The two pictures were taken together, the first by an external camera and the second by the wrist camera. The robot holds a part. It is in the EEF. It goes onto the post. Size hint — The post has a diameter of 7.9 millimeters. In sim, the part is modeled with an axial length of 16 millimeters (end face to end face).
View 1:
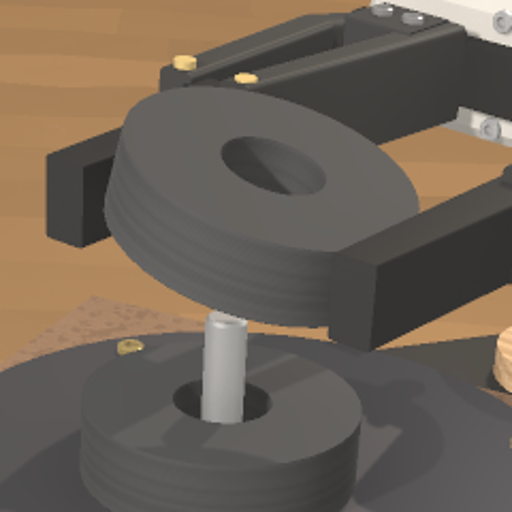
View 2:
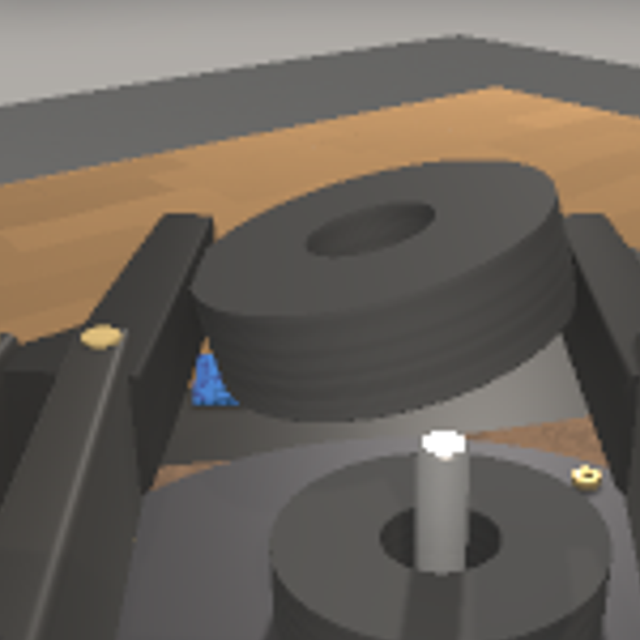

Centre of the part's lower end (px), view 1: [251, 241]
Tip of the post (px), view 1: [226, 316]
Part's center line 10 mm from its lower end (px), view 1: [265, 193]
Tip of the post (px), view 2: [443, 442]
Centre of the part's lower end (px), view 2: [397, 325]
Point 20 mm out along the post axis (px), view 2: [446, 321]
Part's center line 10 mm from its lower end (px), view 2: [380, 264]
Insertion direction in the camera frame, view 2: [0.00, 0.97, 0.24]
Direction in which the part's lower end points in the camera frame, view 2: [0.25, 0.94, 0.25]
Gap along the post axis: 18 mm
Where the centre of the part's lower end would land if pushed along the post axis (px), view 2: [396, 431]
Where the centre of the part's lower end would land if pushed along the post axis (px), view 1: [245, 333]
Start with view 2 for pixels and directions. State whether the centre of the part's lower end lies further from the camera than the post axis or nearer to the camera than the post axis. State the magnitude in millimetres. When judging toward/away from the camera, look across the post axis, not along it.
Further, 3 mm
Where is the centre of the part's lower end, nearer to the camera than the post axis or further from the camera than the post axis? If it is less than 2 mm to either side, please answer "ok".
Further
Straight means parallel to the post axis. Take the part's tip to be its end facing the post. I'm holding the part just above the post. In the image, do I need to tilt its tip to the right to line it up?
No
